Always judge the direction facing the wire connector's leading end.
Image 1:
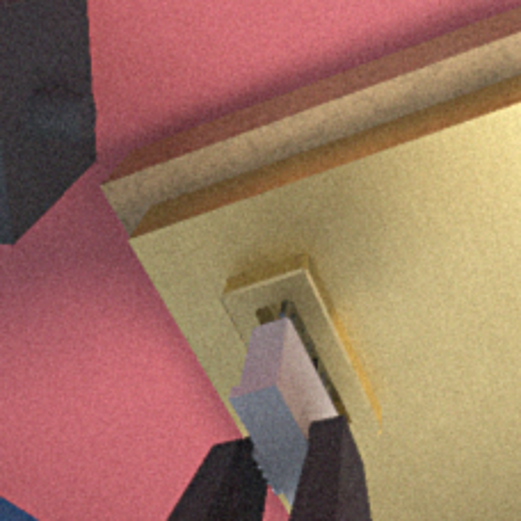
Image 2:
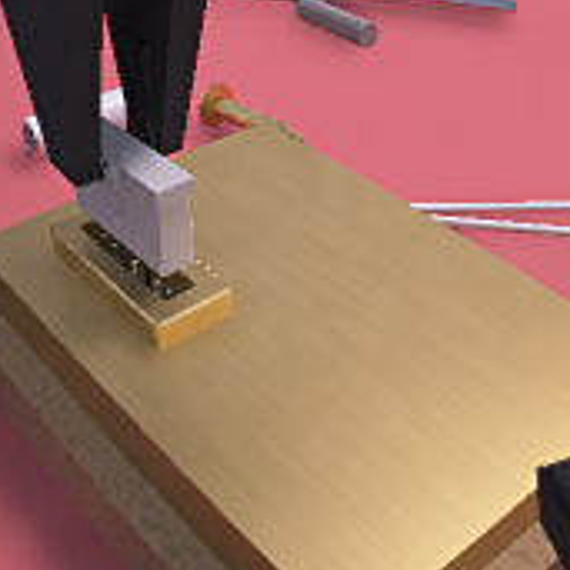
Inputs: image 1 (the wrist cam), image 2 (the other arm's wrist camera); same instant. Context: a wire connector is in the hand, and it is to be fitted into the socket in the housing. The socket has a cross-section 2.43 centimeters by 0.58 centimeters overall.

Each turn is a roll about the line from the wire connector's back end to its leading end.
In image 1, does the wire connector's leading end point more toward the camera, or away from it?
away

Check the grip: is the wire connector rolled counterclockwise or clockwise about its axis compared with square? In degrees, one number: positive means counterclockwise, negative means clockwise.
-4
